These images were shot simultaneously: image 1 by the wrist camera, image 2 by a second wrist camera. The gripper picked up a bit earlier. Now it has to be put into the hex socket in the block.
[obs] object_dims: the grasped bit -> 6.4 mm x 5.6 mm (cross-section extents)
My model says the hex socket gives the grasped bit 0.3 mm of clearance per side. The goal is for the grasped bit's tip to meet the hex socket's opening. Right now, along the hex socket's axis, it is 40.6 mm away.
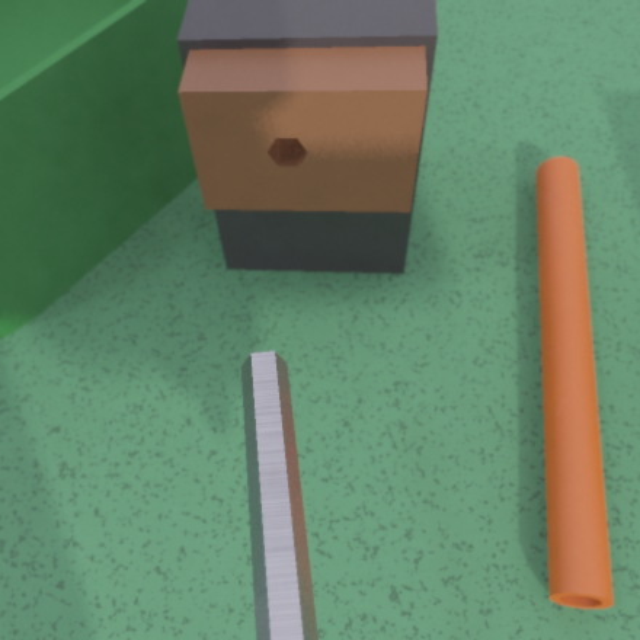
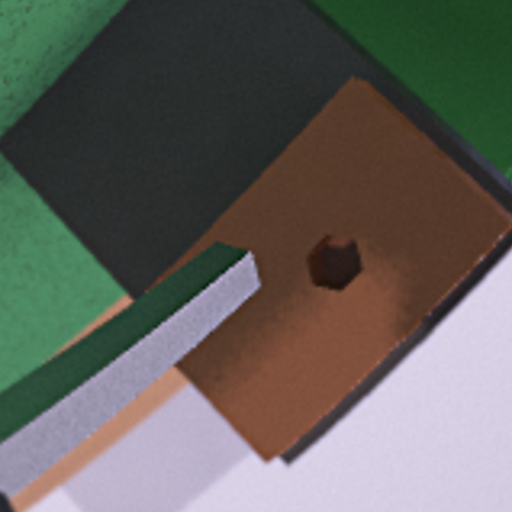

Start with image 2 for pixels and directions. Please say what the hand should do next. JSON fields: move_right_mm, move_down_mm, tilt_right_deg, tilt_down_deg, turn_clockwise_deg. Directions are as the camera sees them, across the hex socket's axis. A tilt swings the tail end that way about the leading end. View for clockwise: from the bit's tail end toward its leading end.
{"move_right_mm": 1.2, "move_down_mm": 1.5, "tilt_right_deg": 4, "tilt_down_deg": -12, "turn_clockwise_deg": -2}
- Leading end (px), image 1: (263, 362)
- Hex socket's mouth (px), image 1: (287, 152)
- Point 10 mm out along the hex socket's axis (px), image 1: (282, 195)
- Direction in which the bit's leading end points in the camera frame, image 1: [-0.07, -0.77, 0.63]
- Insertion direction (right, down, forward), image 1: [0.10, -0.84, 0.53]
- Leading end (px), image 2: (227, 274)
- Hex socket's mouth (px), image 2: (334, 262)
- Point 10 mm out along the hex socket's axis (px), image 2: (316, 268)
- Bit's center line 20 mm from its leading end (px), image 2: (139, 345)
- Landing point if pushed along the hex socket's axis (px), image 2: (323, 251)
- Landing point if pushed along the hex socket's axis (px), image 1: (288, 161)
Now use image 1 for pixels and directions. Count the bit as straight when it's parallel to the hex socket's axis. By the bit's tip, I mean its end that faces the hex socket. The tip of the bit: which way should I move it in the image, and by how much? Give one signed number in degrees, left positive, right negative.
-9.2°
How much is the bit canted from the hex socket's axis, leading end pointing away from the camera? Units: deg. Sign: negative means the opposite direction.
8.1
